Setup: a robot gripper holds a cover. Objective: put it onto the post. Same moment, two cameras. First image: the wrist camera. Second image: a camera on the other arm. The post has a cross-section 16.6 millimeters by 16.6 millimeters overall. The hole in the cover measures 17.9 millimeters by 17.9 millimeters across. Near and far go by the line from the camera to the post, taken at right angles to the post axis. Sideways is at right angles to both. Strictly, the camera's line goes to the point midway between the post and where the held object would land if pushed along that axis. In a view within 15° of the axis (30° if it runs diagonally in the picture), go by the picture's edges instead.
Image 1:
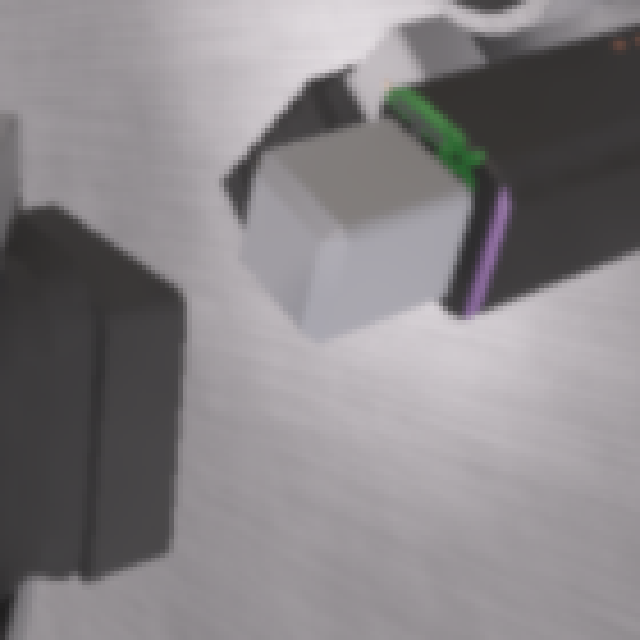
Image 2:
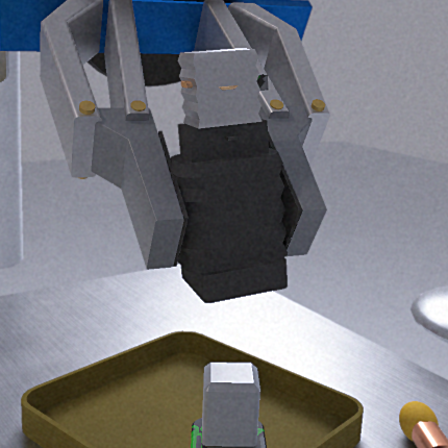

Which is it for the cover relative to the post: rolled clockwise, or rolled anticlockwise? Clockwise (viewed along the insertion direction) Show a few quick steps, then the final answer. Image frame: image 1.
Across its leading end, its midline runs from (100, 492) to (115, 242)
Matched to the post, that would run from (81, 467) to (137, 262)
So it's rolled about 18° anticlockwise
Final answer: Anticlockwise
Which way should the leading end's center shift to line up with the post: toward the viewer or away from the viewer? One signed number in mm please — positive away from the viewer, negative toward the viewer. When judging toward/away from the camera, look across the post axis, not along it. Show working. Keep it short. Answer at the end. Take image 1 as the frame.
Image 1: leading end at (108, 369), post at (277, 251)
Image 2: leading end at (233, 282), post at (231, 372)
Let g be the gap along the axis, d the offset away from image 1's camera, and s the offset downward in image 1
s ≈ 5.7 mm
In image 1 it looks 19.3 mm out along the axis: 0.85 g + 0.52 d - 0.01 s = 19.3
In image 2 it looks 26.6 mm out along the axis: 0.89 g - 0.28 d + 0.37 s = 26.6
Solving: g = 25.9 mm, d = -5.1 mm
Final answer: 5.1
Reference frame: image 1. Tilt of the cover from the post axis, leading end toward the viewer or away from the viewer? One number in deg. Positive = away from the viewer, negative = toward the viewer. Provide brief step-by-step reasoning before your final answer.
Leading end at (108, 369)
10 mm back along its center line: (15, 392)
If it were straight, that would be at (14, 402)
The difference has a component of 3.1 px toward the viewer
At about 3.76 px/mm, that's 3.1 / 3.76 = 0.8 mm
Its tail end leans asin(0.8 / 10) = 5° that way, so its leading end points away from the viewer
Final answer: 5
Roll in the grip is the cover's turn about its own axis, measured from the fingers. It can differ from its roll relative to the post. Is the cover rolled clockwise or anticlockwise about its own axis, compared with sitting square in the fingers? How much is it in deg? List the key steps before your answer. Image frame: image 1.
Across its leading end, its midline runs from (100, 492) to (115, 242)
Square in the fingers, that would run from (100, 492) to (115, 241)
So it's rolled about 0°
Final answer: 0°
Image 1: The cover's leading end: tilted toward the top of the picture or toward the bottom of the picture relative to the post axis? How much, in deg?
4° down
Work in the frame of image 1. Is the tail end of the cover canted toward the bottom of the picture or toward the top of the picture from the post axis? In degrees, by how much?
4° up
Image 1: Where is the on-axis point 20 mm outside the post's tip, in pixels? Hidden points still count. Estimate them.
(121, 302)
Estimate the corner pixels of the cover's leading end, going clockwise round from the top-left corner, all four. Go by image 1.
(50, 197), (191, 294), (172, 563), (38, 431)
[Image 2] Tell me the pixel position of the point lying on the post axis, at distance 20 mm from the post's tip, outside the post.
(234, 310)
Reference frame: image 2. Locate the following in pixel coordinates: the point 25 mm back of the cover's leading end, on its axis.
(227, 202)
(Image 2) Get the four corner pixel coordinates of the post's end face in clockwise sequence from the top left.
(210, 362), (251, 363), (254, 383), (210, 382)
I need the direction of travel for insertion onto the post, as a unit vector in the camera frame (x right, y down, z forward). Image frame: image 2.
[-0.05, 0.97, 0.24]
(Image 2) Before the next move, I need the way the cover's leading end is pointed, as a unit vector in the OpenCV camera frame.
[0.06, 0.97, 0.25]
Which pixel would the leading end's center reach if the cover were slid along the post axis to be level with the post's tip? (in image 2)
(229, 360)
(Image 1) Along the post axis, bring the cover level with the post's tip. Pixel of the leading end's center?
(319, 294)
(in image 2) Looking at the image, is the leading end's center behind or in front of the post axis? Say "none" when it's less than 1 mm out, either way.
Behind
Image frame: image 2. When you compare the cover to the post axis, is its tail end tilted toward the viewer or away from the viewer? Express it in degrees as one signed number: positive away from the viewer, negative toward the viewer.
-1
